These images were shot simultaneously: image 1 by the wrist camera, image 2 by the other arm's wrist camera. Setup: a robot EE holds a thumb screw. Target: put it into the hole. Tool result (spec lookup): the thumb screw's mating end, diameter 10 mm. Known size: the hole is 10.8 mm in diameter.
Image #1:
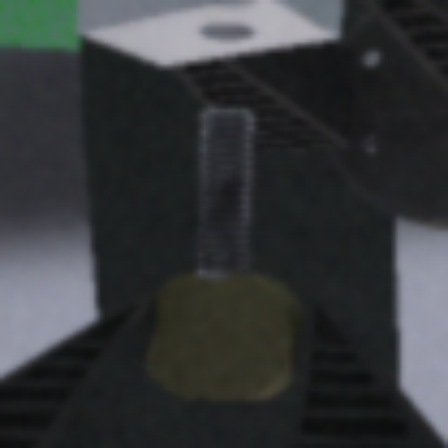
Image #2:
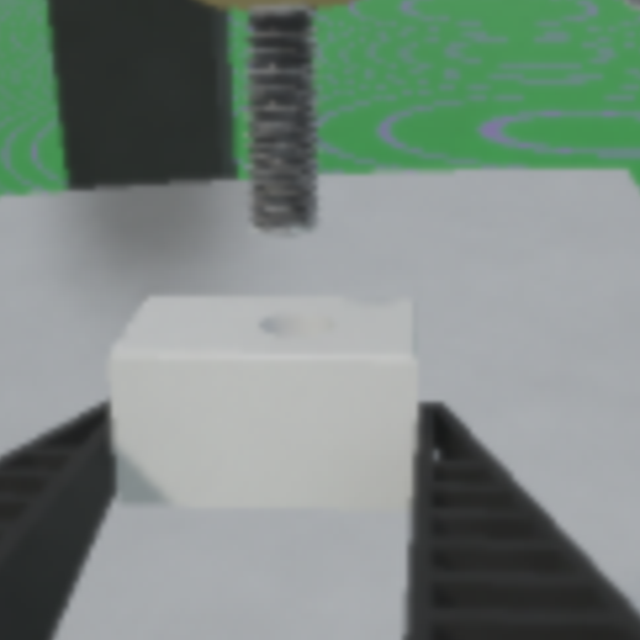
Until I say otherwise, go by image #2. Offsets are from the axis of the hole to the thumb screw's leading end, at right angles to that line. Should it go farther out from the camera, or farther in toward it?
Farther out from the camera, 3.2 mm.
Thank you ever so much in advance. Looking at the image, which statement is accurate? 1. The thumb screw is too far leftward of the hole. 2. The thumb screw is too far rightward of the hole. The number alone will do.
1
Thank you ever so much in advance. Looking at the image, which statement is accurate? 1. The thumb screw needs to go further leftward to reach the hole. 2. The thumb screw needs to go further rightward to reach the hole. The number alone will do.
2
